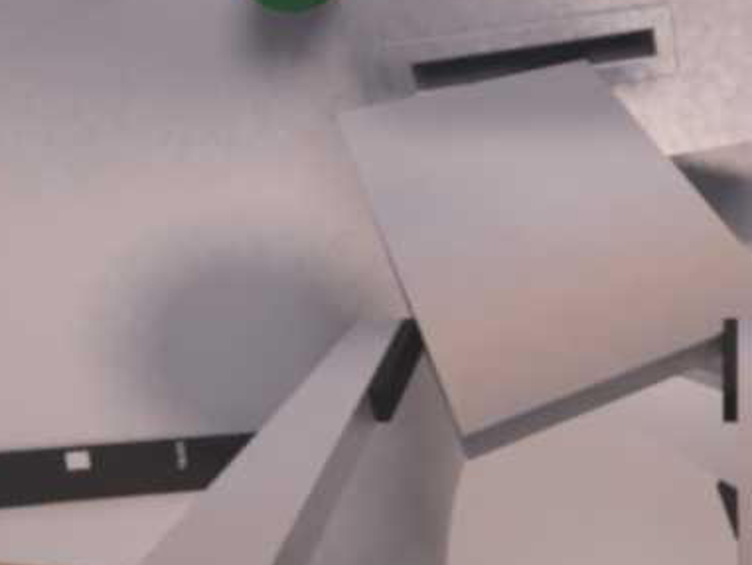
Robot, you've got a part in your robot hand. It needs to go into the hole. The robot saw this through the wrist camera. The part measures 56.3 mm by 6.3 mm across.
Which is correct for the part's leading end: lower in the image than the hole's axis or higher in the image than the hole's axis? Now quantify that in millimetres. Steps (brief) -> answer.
Tip at (469, 96), hole at (536, 60)
Gap along the axis ≈ 9.2 mm
Pushed straight in, it lands at (471, 87)
Its miss has a component of 23.7 px down in the image
Scale that way ≈ 4.15 px/mm
Offset = 23.7 / 4.15 = 5.7 mm
Answer: Lower, 5.7 mm
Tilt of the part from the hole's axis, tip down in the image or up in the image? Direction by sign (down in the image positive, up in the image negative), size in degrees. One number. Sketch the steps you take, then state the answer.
Tip at (469, 96)
50 mm back along its center line: (550, 227)
If it were straight, that would be at (455, 161)
The difference has a component of 82.4 px down in the image
At about 5.22 px/mm, that's 82.4 / 5.22 = 15.8 mm
Its back end leans asin(15.8 / 50) = 18° that way, so its tip points up in the image
Answer: -18
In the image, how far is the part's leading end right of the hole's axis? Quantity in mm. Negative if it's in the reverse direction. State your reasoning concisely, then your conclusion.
Tip at (469, 96), hole at (536, 60)
Gap along the axis ≈ 9.2 mm
Pushed straight in, it lands at (471, 87)
Its miss has a component of 67.2 px left
Scale that way ≈ 4.35 px/mm
Offset = 67.2 / 4.35 = 15.4 mm
Answer: -15.4
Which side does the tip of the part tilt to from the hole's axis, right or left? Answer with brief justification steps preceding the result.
Tip at (469, 96)
50 mm back along its center line: (550, 227)
If it were straight, that would be at (455, 161)
The difference has a component of 88.2 px right
At about 5.7 px/mm, that's 88.2 / 5.7 = 15.5 mm
Its back end leans asin(15.5 / 50) = 18° that way, so its tip points left
Answer: Left
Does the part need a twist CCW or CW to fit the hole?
It needs a 3° twist CCW.
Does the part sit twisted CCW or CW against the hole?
It sits twisted 3° CW.
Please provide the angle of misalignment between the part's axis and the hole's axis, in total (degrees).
26°
